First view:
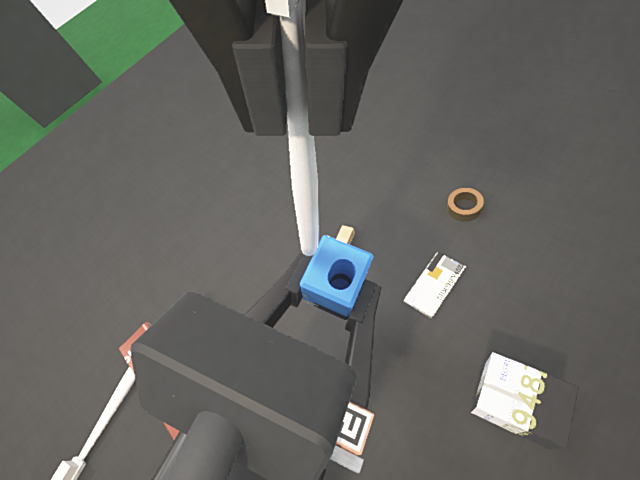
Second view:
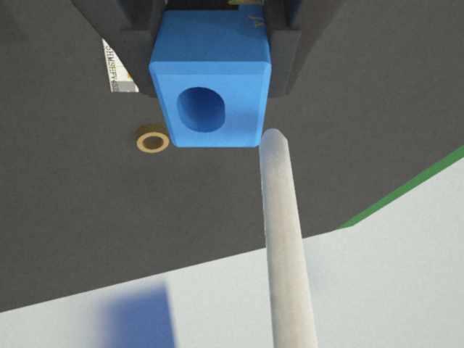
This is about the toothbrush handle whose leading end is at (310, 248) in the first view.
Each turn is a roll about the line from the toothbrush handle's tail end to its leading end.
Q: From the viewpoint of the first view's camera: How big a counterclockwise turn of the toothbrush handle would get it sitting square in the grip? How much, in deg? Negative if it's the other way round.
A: 18.4

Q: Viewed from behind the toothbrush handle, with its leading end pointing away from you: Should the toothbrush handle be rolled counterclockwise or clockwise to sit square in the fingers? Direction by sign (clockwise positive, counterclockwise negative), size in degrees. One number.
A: -18.4

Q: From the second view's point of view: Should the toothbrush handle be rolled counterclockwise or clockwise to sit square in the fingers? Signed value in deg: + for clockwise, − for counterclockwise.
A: -18.4

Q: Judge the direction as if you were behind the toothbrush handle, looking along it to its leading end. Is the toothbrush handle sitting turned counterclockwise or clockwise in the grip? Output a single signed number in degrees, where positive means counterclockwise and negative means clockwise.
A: -18.4
